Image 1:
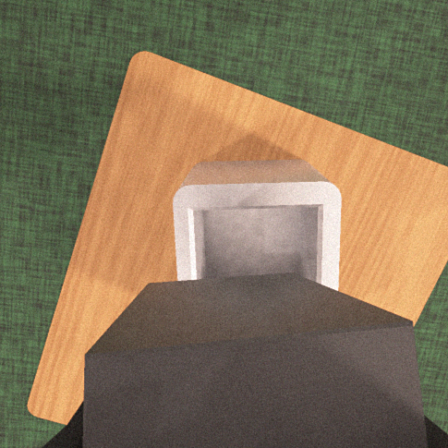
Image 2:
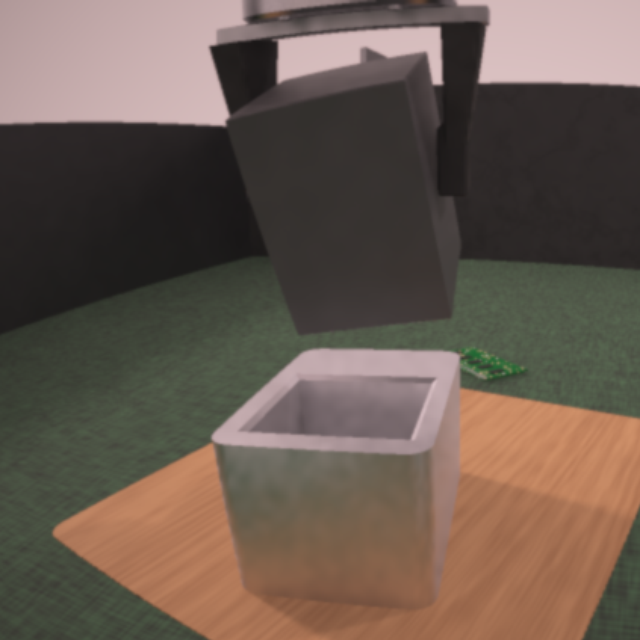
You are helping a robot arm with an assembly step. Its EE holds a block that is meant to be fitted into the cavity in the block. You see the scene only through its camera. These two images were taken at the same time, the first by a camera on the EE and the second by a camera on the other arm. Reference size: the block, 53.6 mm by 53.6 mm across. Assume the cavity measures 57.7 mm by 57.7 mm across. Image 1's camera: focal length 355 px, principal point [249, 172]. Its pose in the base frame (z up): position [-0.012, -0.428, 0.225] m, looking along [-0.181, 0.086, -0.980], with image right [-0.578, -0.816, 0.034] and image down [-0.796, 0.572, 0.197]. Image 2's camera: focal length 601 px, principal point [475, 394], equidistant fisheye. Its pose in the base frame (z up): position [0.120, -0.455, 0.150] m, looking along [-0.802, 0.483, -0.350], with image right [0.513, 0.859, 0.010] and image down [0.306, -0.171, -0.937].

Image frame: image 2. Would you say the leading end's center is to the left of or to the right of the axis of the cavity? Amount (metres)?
0.0165 m right
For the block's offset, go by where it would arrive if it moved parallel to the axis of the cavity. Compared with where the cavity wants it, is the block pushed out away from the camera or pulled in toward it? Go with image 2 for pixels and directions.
Pushed out
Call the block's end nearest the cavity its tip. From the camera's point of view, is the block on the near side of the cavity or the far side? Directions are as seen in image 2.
The far side.
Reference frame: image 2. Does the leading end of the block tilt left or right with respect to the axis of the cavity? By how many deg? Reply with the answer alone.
12 deg right
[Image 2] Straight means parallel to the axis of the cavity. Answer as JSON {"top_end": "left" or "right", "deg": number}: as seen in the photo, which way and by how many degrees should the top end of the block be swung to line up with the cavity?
{"top_end": "right", "deg": 12}
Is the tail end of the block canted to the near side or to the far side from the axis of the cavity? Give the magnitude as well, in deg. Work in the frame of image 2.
19 deg to the near side
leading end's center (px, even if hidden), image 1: [225, 353]
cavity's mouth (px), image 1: [256, 268]
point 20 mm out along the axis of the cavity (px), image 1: [259, 291]
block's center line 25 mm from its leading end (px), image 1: [232, 381]
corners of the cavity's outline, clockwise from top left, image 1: [192, 211], [319, 208], [316, 321], [198, 325]
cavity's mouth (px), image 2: [346, 401]
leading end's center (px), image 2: [385, 286]
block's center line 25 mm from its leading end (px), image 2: [369, 226]
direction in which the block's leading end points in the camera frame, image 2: [0.14, 0.75, 0.65]
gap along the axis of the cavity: 0.0412 m
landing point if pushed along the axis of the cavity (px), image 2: [388, 391]
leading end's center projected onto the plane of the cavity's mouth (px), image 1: [228, 293]
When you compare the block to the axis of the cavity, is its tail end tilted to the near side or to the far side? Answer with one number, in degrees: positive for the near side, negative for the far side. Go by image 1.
+21
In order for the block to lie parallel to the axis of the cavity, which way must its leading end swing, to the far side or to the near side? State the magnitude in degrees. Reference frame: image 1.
21 deg to the near side
